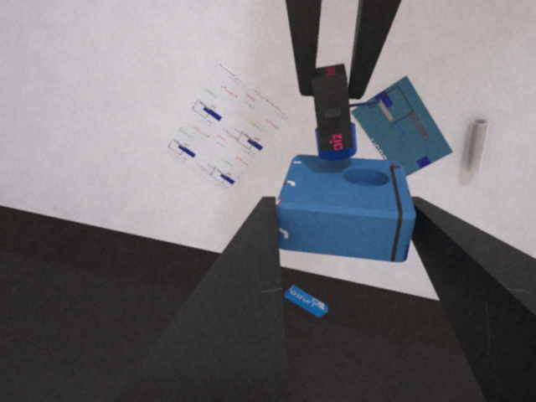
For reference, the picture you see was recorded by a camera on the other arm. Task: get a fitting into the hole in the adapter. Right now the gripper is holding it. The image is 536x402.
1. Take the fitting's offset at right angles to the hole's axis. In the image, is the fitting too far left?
Yes

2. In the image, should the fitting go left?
No

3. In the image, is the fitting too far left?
Yes

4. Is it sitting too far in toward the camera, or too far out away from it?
Too far out away from it

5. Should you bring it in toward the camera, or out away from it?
In toward the camera

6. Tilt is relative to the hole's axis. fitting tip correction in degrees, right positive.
-10

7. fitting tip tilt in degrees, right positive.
10

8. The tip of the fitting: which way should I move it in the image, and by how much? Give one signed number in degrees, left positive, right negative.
10°
